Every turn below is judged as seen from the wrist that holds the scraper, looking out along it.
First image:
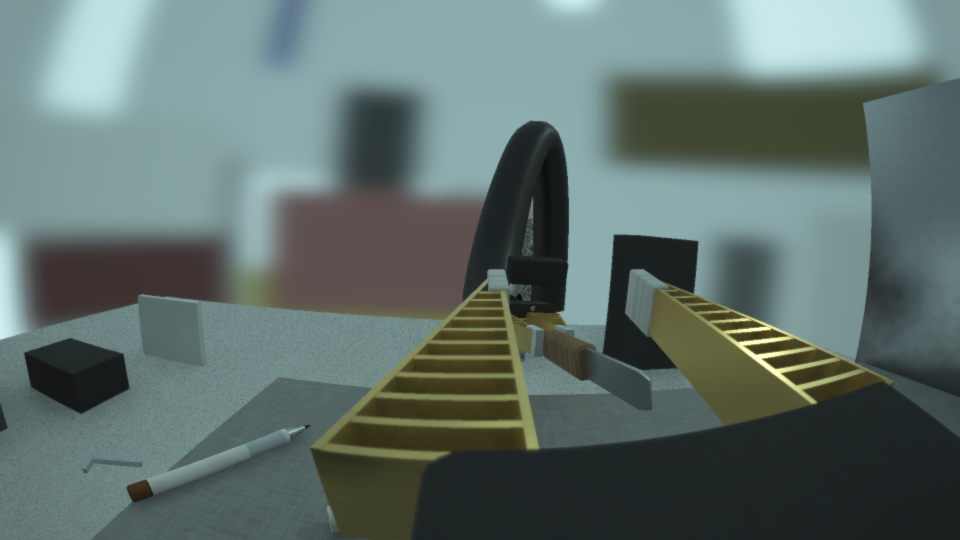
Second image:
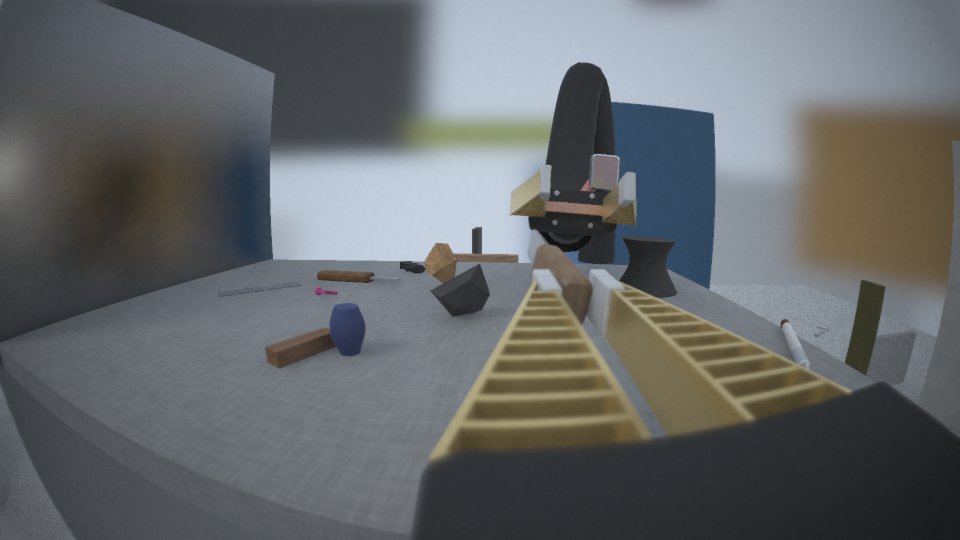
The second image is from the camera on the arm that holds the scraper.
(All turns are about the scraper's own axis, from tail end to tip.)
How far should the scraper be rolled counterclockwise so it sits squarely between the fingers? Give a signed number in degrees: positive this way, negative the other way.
10.6
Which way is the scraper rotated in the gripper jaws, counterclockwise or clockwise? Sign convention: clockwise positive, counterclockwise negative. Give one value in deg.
10.6
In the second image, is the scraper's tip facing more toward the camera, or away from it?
Away
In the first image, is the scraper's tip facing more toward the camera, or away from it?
Toward
